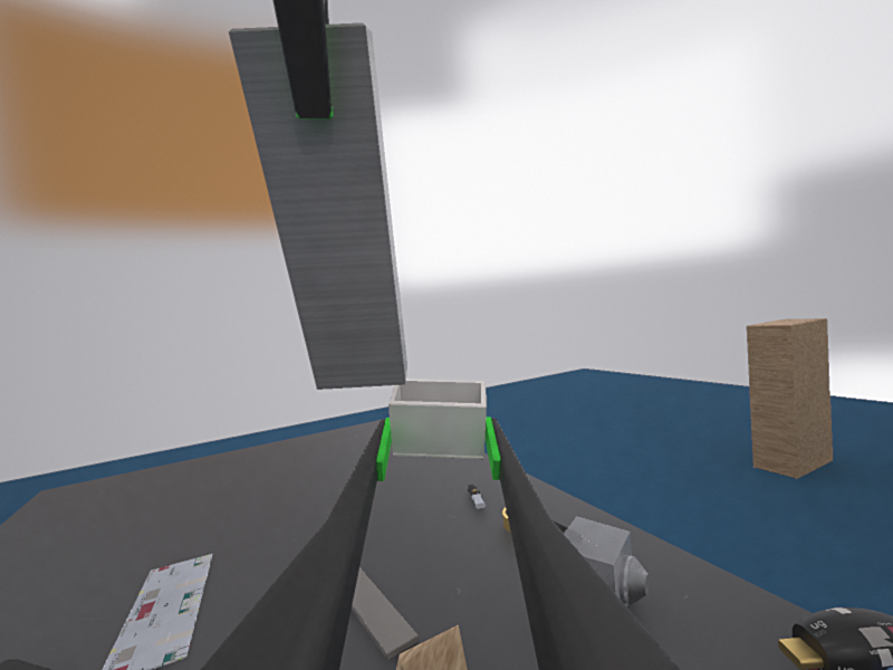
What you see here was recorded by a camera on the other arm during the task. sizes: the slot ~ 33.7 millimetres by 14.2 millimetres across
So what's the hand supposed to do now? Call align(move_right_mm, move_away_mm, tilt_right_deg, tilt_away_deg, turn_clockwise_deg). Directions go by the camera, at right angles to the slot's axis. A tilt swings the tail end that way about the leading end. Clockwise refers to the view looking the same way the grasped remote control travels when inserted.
align(28.4, 3.1, 3, 3, 5)

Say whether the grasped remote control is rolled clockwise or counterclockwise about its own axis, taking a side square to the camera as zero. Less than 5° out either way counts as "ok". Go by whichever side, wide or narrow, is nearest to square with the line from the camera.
clockwise

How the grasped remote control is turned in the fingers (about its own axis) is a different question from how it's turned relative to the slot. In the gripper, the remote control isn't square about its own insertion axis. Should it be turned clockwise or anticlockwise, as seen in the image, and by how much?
anticlockwise, 9°

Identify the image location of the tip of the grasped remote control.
(364, 377)

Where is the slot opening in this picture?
(438, 391)

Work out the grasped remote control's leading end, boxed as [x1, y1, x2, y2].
[319, 367, 405, 389]

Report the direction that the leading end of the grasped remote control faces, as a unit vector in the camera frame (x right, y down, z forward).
[0.04, 0.86, 0.50]

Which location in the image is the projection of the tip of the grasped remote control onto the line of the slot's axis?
(438, 368)

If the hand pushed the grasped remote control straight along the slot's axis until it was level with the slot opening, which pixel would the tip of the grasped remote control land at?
(366, 401)

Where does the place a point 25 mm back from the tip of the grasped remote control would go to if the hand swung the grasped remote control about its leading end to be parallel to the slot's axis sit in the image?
(357, 317)
